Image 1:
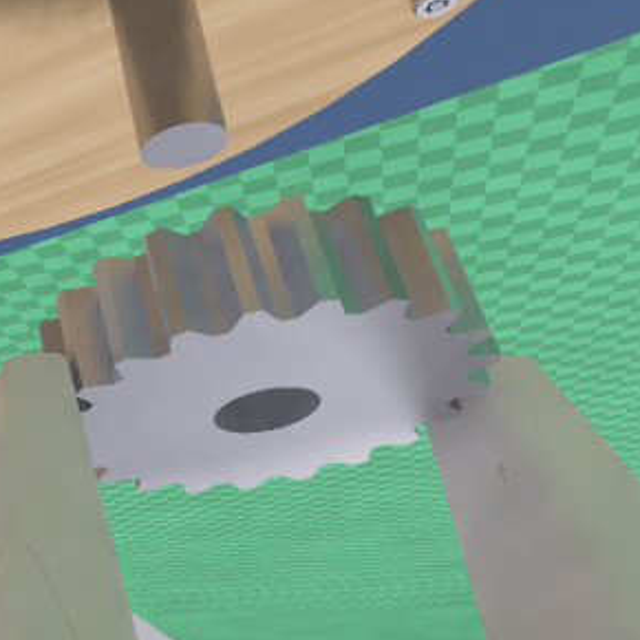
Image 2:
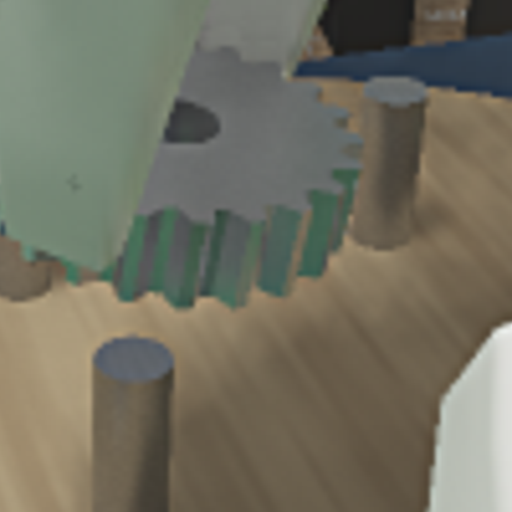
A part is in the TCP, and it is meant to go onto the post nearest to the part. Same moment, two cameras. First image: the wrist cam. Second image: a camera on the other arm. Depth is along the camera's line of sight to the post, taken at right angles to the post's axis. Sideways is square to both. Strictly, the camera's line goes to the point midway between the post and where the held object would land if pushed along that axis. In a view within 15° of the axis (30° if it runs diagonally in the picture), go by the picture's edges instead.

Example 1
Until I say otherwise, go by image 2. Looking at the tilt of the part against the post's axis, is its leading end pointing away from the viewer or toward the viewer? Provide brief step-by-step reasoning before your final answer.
If it were straight, the part would be seen about 60° from end-on
It's seen about 58° from end-on
Its tail end leans 60 - 58 = 2° toward the viewer, so its leading end points away from the viewer
So: Away
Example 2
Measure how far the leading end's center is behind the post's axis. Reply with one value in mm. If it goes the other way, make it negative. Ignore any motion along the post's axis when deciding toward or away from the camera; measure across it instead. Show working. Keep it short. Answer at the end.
Image 2: leading end at (160, 203), post at (133, 358)
Image 1: leading end at (238, 316), post at (184, 146)
Let g be the gap along the axis, d the offset away from image 2's camera, and s the offset to the right in image 2
s ≈ 3.0 mm
In image 2 it looks 20.1 mm out along the axis: 0.82 g + 0.57 d = 20.1
In image 1 it looks 1.7 mm across the axis (right is positive): -1.0 d + 0.07 s = 1.7
Solving: g = 25.5 mm, d = -1.5 mm
So: -1.5
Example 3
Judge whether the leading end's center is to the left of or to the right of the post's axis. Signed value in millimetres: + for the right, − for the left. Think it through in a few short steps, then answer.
Leading end at (160, 203), post at (133, 358)
Gap along the axis ≈ 25.5 mm
Pushed straight on, it lands at (155, 365)
Its miss has a component of 22.4 px to the right
Scale that way ≈ 7.41 px/mm
Offset = 22.4 / 7.41 = 3.0 mm
So: 3.0
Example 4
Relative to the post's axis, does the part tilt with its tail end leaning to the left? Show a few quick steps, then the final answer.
Leading end at (160, 203)
10 mm back along its center line: (172, 137)
If it were straight, that would be at (163, 134)
The difference has a component of 9.7 px to the right
At about 8.06 px/mm, that's 9.7 / 8.06 = 1.2 mm
Its tail end leans asin(1.2 / 10) = 7° that way, so its leading end points to the left
So: No
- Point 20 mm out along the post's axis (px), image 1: (215, 286)
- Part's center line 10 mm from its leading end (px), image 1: (260, 391)
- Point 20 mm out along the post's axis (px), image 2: (136, 233)
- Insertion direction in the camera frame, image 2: [0.06, 0.85, 0.52]
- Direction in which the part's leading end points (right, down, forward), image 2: [-0.05, 0.82, 0.57]
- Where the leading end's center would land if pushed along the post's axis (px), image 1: (195, 132)
